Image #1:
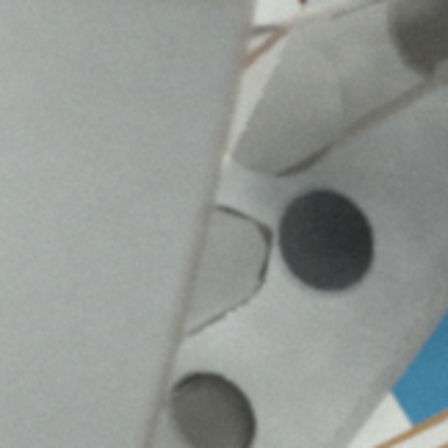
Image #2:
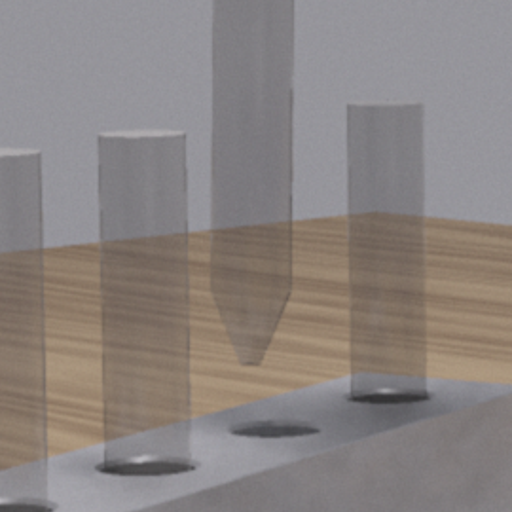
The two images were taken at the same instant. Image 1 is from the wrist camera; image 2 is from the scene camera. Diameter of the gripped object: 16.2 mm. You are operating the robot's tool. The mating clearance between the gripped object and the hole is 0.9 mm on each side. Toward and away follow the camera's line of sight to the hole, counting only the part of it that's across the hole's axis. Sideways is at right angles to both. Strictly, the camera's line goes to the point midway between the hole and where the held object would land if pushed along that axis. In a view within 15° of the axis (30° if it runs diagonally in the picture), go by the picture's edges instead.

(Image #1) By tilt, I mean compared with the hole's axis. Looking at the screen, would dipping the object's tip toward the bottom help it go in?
No
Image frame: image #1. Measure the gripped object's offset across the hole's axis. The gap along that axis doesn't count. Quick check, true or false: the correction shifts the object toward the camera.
True
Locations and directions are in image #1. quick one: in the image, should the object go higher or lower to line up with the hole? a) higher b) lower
b
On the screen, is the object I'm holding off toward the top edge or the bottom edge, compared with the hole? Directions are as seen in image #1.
top
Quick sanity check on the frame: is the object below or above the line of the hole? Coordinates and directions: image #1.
Above
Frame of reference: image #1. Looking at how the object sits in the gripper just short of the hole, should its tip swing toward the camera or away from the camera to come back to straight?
Its tip should swing 3° toward the camera.
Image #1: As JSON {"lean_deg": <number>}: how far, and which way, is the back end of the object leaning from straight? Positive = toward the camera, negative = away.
{"lean_deg": 3}
